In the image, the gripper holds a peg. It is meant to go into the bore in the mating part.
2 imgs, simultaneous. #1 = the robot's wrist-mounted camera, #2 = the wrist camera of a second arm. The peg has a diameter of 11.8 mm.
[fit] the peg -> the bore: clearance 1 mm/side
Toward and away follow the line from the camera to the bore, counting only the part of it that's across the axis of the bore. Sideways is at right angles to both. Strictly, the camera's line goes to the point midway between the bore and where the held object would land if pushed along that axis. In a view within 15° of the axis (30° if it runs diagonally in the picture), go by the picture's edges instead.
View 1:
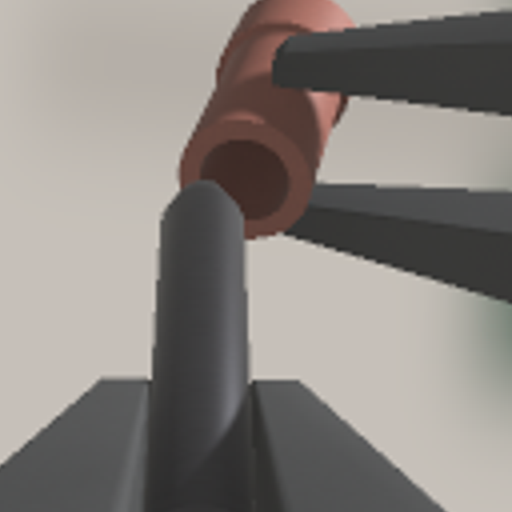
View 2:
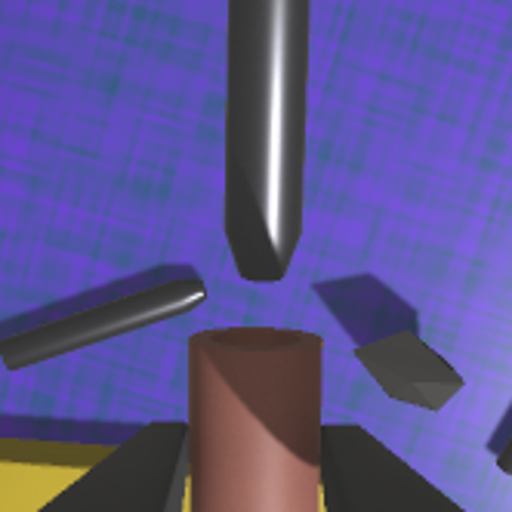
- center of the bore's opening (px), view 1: (244, 180)
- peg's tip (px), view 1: (202, 201)
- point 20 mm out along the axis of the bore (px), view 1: (217, 247)
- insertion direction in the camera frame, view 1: [0.18, -0.56, 0.81]
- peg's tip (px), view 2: (261, 274)
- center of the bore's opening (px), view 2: (255, 338)
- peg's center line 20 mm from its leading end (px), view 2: (265, 147)
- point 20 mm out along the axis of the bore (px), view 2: (257, 205)
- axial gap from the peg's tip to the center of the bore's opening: 9 mm
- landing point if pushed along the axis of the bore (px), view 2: (261, 333)
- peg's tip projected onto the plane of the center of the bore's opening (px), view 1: (215, 172)

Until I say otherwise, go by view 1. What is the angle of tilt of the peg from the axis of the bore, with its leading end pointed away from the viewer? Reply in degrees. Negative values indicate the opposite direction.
4

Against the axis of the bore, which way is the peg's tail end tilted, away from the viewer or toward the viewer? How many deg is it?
4 degrees toward

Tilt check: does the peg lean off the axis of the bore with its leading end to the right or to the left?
left

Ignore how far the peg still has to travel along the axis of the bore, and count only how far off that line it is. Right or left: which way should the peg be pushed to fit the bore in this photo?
It should be pushed to the right.

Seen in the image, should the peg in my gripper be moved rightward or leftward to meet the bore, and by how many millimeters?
Rightward, 4 mm

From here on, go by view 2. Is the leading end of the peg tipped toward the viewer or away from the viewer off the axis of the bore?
away
